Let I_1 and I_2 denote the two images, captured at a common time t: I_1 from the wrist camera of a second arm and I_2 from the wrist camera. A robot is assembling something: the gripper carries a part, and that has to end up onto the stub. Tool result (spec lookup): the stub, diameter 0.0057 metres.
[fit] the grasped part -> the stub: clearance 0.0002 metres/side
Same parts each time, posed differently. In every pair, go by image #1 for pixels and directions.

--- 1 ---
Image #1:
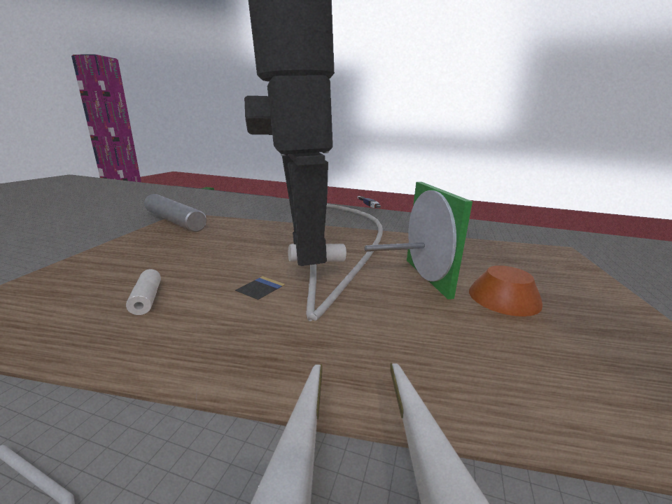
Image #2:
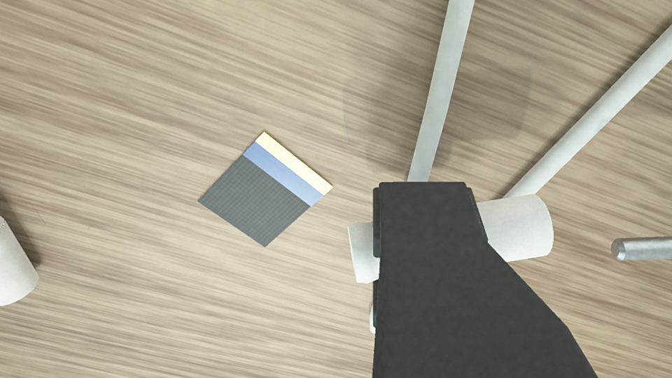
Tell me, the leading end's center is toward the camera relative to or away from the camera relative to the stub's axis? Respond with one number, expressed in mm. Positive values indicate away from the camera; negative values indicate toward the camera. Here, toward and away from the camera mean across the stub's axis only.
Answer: 6.7
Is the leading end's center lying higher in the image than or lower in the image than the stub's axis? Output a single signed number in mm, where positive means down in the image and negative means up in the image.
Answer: 2.6
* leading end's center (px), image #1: (343, 252)

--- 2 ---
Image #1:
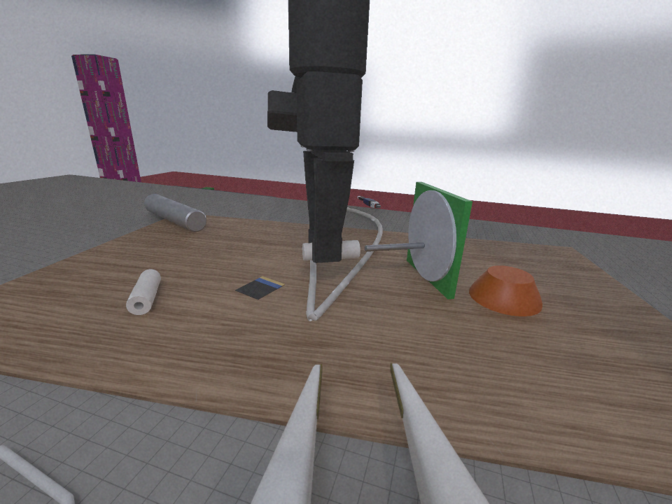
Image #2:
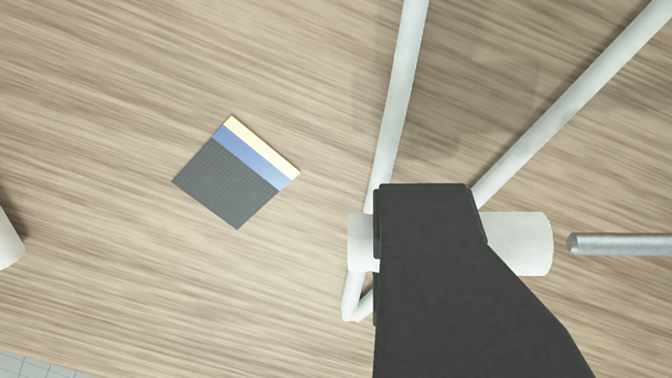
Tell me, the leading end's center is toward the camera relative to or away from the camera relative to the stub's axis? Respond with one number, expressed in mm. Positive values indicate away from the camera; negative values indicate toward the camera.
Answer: 0.0
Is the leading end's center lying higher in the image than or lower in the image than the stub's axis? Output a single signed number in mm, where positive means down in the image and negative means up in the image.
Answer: 0.0
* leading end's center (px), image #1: (357, 249)

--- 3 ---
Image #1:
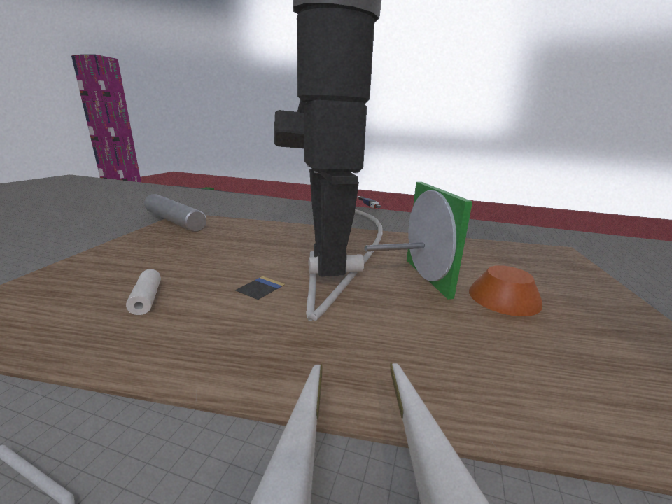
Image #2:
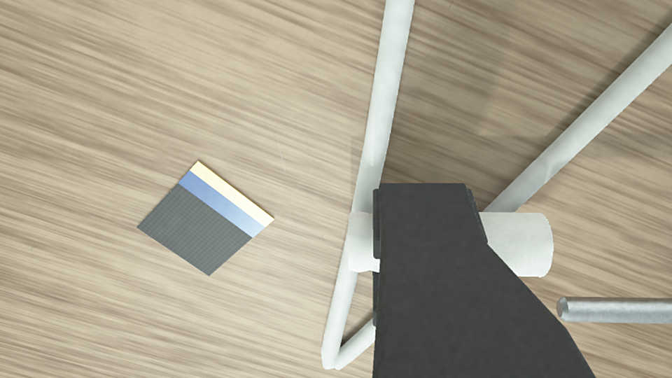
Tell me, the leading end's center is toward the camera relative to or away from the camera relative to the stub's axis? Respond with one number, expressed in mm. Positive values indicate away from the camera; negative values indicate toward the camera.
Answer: 11.7
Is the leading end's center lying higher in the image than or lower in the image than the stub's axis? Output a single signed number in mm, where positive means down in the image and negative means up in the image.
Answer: 13.0
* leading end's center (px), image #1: (361, 263)

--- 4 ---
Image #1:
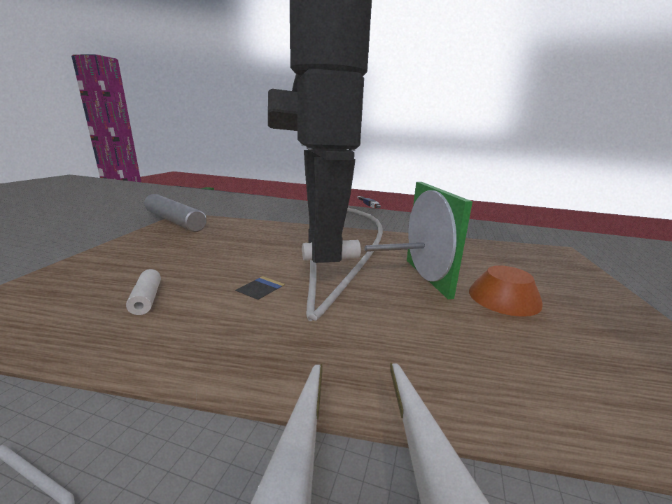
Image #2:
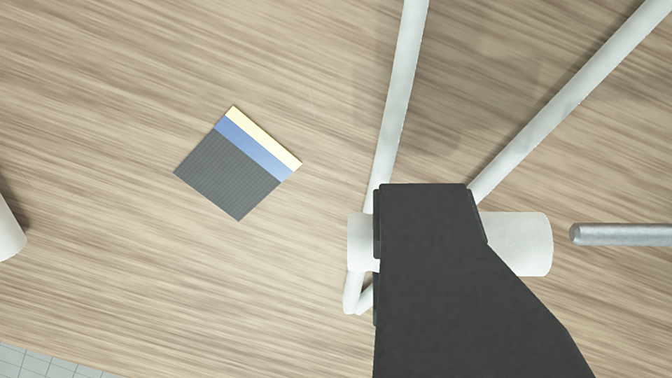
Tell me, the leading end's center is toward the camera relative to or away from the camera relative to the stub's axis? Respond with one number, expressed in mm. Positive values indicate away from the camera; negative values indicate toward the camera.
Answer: -2.7
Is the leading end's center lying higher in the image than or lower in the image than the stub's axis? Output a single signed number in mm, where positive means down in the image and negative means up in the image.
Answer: 0.0
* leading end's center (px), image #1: (358, 248)

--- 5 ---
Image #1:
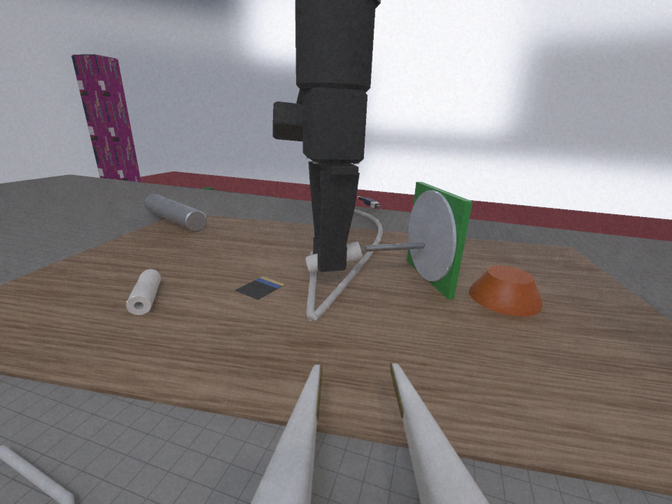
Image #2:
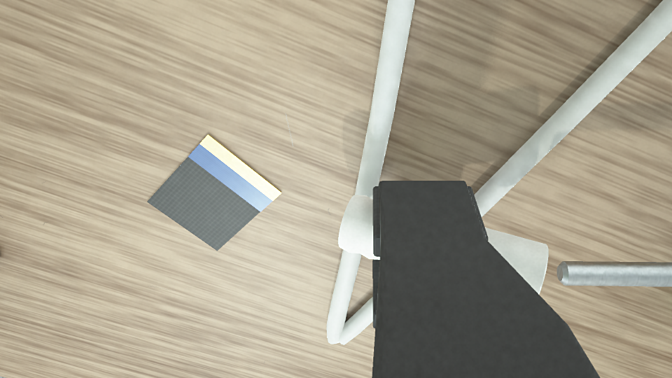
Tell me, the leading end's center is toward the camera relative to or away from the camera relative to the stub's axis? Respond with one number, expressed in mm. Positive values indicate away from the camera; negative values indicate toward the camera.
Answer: -1.2
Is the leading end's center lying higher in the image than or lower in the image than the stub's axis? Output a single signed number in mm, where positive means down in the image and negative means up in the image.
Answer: 0.8
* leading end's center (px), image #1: (360, 249)

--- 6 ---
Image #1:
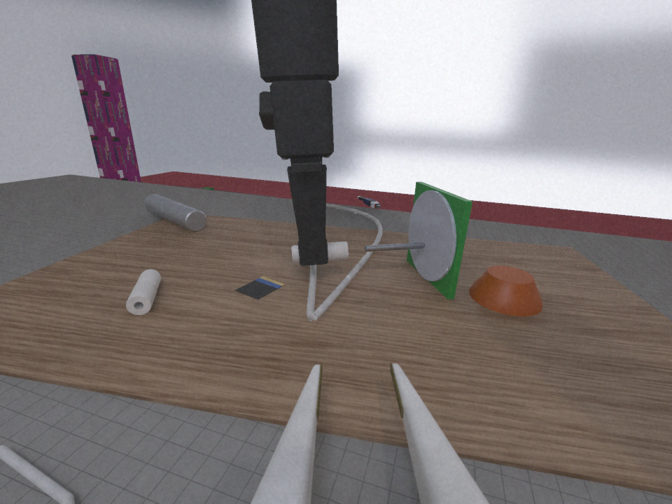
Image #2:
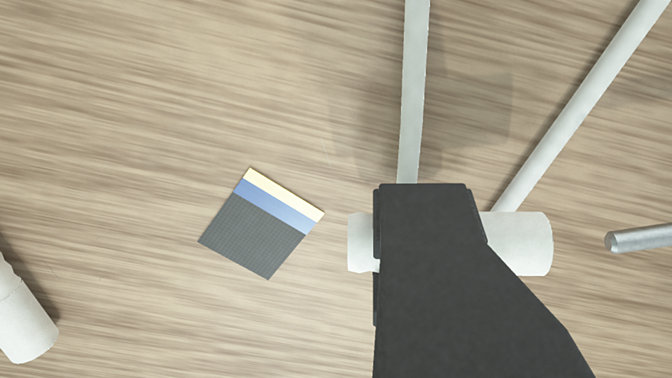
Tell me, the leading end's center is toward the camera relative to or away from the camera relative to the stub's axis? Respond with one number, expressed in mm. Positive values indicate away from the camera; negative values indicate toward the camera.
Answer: 2.2
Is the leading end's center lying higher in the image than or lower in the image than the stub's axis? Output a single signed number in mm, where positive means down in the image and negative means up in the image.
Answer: 0.6
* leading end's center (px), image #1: (347, 250)
